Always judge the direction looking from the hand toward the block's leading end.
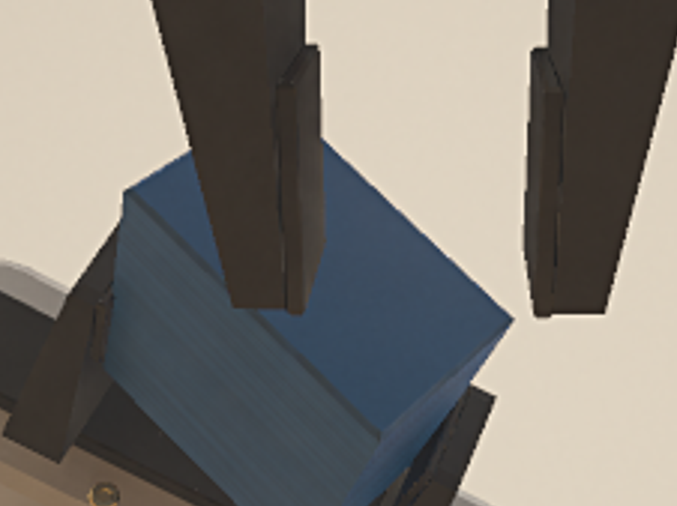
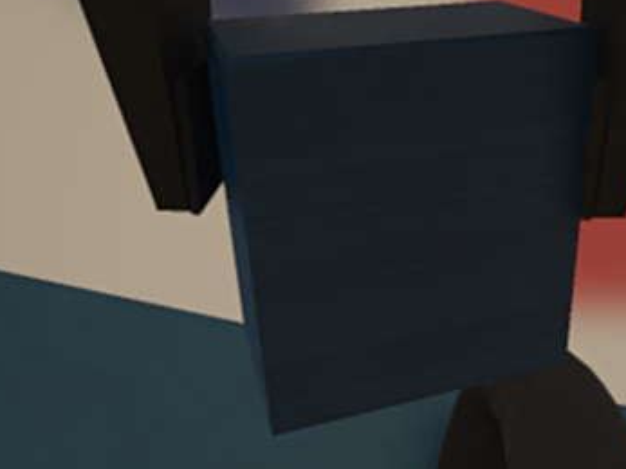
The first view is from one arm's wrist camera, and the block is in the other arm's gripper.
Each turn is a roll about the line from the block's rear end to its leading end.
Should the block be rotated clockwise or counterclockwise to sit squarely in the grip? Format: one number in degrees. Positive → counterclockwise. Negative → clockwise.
-20.2
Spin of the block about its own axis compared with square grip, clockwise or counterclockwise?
Counterclockwise
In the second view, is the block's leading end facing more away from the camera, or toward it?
Away
